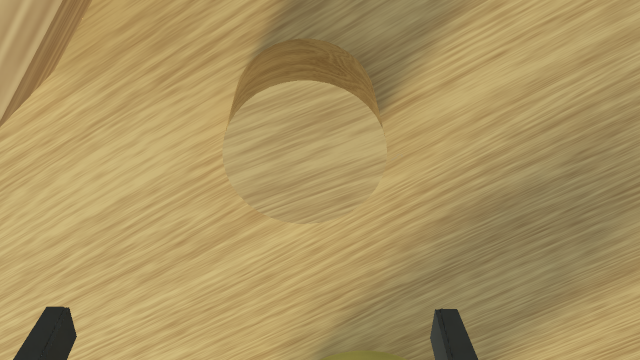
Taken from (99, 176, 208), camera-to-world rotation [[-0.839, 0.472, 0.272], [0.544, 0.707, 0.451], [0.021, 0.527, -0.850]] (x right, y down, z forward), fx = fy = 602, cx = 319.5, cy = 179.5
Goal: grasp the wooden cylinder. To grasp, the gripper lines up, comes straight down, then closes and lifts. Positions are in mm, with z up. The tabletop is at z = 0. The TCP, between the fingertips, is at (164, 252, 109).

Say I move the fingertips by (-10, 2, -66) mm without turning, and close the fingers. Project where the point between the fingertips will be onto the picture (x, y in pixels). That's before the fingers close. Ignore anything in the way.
(298, 160)

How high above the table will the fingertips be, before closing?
43 mm

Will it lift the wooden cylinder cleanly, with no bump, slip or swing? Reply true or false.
false

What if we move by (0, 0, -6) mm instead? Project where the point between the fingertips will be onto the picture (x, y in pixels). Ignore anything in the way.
(256, 303)

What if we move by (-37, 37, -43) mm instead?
(439, 240)

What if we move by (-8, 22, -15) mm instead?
(332, 318)

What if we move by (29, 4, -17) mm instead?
(179, 331)
